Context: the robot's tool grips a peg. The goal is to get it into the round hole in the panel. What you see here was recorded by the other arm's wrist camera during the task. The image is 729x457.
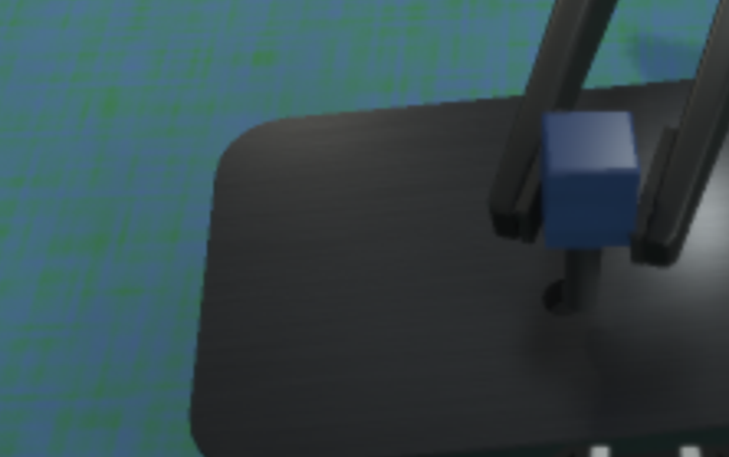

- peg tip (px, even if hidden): (580, 301)
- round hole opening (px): (564, 297)
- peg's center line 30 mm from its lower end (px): (590, 143)
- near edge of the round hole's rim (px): (566, 315)
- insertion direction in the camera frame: [0.04, 0.52, 0.85]
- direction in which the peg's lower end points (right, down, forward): [-0.07, 0.63, 0.77]
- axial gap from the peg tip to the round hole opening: 3.1 mm
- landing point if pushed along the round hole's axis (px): (581, 312)
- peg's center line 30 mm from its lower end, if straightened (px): (564, 168)

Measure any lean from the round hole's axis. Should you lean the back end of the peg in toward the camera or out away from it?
toward

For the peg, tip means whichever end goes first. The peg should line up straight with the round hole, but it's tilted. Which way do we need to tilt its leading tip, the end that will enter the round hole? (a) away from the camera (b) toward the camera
a

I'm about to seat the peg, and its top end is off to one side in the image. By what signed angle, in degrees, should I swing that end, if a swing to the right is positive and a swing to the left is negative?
-7°

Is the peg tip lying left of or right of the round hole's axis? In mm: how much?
right, 2.3 mm

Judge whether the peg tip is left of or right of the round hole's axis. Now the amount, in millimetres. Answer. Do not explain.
right, 2.3 mm

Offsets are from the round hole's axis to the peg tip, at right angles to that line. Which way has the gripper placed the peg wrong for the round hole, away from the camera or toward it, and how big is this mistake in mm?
Toward the camera, 3.0 mm.

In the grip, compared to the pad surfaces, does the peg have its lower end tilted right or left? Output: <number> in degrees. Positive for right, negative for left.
-5
